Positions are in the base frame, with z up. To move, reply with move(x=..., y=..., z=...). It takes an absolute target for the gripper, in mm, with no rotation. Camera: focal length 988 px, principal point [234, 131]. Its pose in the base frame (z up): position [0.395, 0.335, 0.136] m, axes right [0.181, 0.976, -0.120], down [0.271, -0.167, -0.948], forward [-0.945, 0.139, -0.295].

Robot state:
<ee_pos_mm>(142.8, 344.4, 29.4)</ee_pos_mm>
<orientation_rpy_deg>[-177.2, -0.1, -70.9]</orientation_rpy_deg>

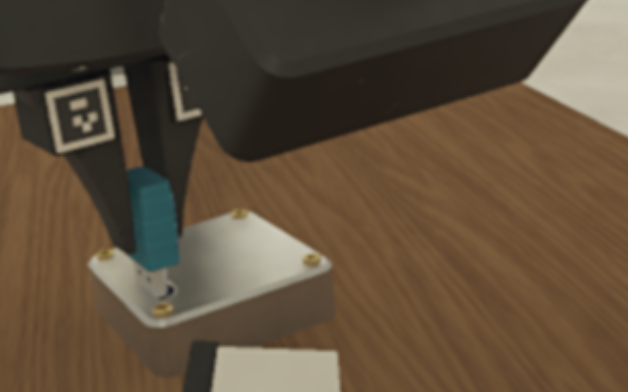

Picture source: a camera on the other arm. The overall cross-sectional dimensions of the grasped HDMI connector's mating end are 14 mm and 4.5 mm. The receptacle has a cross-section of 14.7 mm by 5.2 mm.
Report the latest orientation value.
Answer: [-177.2, -0.1, -70.9]
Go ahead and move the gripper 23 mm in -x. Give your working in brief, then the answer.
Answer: Now at (142.8, 344.4, 29.4)
Move by (-23.0, 0.0, 0.0)
x: 142.8 - 23.0 = 119.8
y: 344.4 + 0.0 = 344.4
z: 29.4 + 0.0 = 29.4
So: move(x=119.8, y=344.4, z=29.4)
